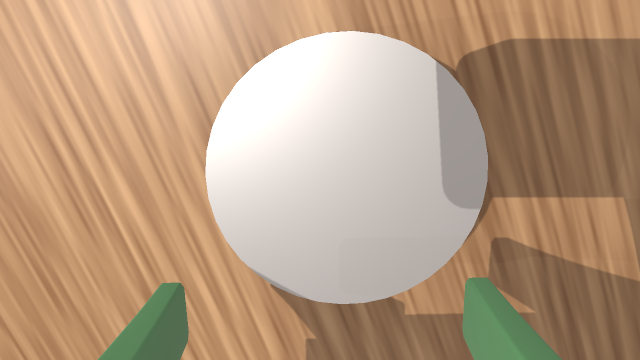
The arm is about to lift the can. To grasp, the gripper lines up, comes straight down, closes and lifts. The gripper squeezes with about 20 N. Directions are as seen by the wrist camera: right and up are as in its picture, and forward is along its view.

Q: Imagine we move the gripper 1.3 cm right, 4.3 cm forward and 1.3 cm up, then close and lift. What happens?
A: A finger hits the can on the way in.

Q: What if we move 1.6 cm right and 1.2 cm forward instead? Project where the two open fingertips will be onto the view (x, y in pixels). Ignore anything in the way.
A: (254, 299) and (508, 295)
